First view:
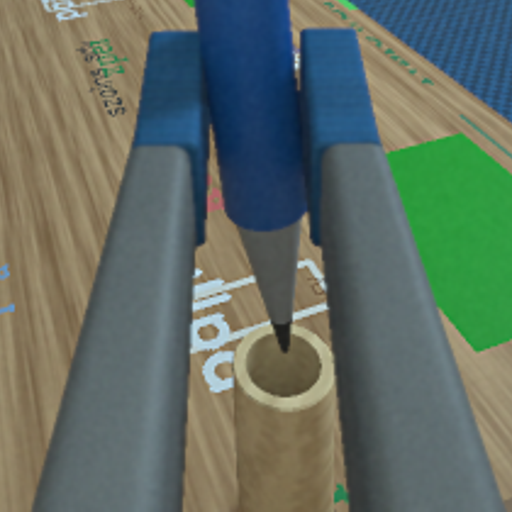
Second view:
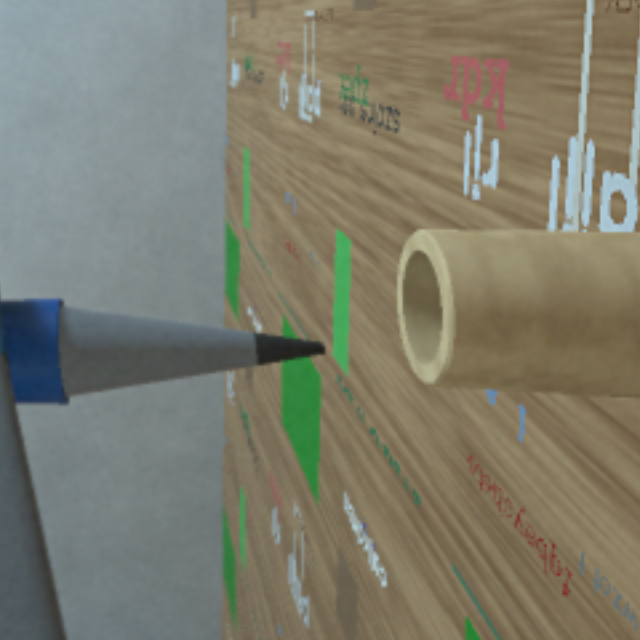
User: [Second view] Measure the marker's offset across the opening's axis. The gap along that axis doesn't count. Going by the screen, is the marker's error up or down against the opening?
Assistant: The error is down on the screen.

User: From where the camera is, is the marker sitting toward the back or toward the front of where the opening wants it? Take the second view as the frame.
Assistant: front

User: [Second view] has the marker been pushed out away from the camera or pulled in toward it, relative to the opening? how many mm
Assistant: pulled in toward the camera, 6.8 mm

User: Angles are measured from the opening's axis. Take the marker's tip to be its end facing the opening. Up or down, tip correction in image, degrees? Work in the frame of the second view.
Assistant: Down 3.6°

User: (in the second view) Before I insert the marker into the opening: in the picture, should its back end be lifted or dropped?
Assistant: Lifted

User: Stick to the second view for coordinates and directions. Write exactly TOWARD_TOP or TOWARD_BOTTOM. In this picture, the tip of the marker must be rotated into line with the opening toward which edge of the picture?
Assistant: TOWARD_BOTTOM

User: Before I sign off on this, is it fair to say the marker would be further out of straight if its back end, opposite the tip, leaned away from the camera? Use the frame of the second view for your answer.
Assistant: Yes

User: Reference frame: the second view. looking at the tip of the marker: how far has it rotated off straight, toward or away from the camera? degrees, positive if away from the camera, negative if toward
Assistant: -3.2°
